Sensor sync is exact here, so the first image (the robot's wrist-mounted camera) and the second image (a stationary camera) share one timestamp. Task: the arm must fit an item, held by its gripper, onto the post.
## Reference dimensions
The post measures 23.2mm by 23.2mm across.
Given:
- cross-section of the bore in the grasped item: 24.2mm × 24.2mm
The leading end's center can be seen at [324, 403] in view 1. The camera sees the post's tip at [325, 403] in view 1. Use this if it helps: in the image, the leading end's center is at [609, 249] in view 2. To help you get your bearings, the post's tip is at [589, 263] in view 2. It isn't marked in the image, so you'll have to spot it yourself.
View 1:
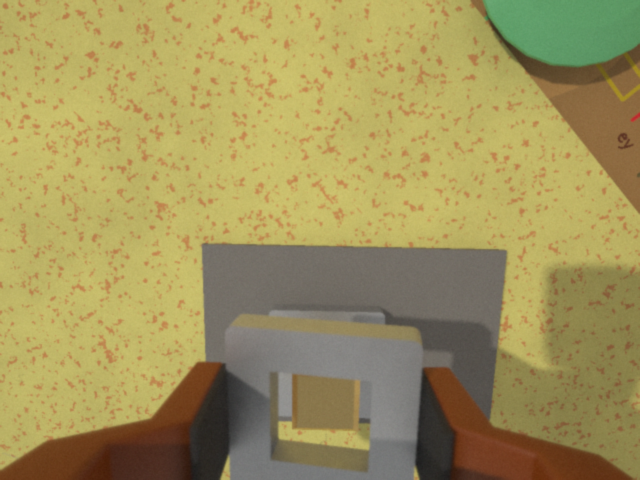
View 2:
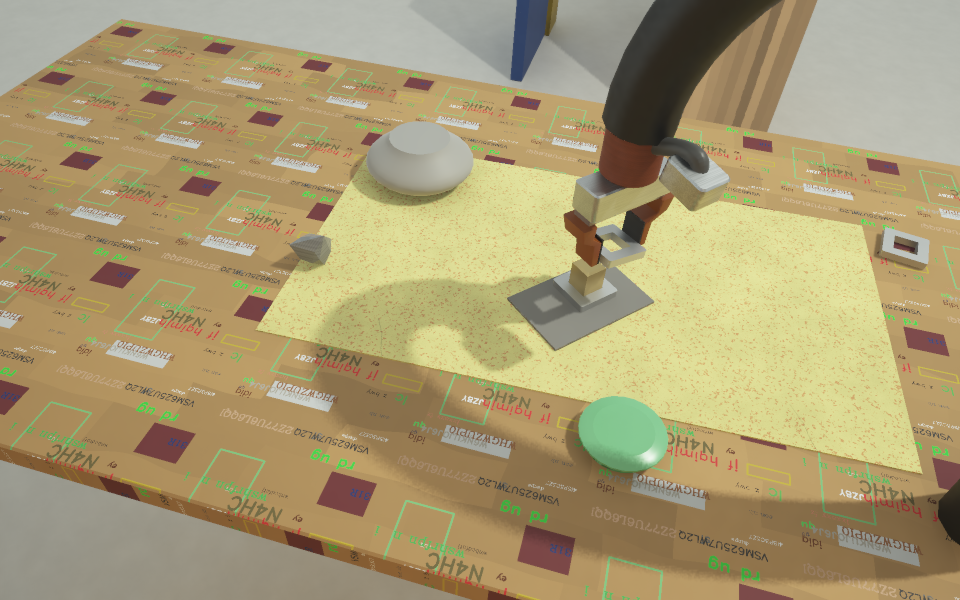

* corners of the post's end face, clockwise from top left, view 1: [297, 376], [354, 377], [353, 429], [297, 427]
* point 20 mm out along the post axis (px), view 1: [325, 440]
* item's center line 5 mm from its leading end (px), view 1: [321, 414]
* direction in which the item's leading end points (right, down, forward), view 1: [0.16, -0.21, 0.96]
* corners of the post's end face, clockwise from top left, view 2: [575, 261], [591, 254], [603, 266], [588, 273]
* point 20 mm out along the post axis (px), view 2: [593, 247]
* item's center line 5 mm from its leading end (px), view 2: [611, 244]
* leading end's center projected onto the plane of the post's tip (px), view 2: [603, 275]
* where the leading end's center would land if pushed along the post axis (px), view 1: [324, 348]
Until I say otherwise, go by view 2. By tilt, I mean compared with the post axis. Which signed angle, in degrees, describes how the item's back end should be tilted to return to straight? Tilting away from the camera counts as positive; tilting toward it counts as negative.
-8°
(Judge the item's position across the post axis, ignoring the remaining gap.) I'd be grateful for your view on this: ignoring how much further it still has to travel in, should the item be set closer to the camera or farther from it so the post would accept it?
farther
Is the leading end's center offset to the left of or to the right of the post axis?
right
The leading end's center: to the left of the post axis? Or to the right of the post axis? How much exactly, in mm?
right, 15.0 mm
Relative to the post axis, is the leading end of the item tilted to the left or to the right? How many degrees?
left, 4 degrees
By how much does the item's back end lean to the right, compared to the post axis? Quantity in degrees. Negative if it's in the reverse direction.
+4
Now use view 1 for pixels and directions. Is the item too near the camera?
Yes
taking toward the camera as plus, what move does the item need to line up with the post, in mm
-19.6 mm
